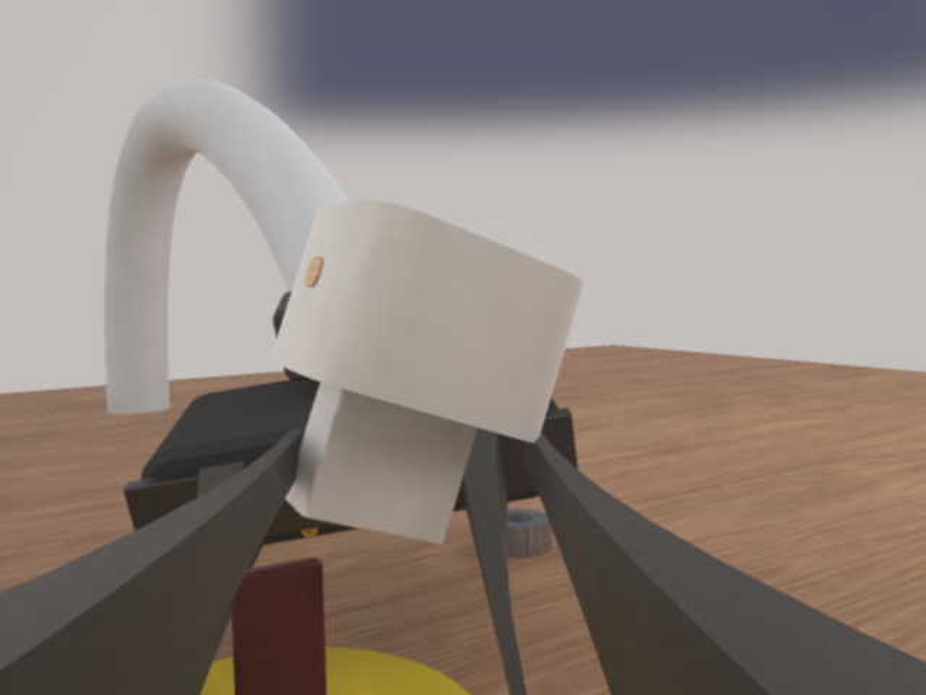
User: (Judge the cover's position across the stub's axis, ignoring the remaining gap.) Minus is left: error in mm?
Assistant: 16.1 mm
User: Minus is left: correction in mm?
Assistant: -16.1 mm
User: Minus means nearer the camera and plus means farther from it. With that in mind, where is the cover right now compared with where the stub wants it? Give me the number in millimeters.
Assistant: -6.2 mm
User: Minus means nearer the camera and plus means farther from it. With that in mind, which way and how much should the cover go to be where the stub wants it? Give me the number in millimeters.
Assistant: +6.2 mm
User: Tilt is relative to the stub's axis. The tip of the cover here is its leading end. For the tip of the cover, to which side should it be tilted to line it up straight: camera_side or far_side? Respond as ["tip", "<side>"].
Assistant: ["tip", "far_side"]
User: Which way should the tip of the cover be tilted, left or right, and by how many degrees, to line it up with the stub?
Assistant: Right, 19.0 degrees
